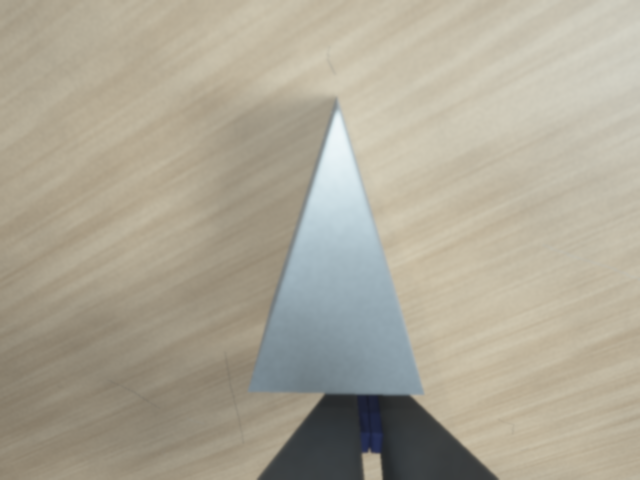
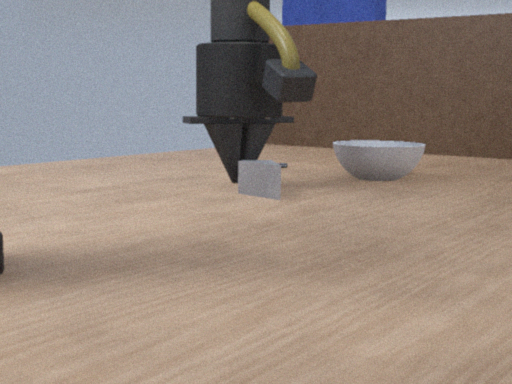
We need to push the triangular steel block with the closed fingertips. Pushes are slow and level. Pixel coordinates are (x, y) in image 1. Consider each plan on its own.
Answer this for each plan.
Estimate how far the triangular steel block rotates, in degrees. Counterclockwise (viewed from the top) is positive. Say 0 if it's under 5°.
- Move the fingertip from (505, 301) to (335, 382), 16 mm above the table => -55
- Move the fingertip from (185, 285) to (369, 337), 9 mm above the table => 72
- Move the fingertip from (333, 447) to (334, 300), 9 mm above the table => 0
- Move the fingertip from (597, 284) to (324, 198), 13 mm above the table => 41
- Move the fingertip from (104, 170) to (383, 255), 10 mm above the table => -64
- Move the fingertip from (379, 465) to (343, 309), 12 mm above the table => 0
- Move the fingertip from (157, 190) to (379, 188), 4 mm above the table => -59
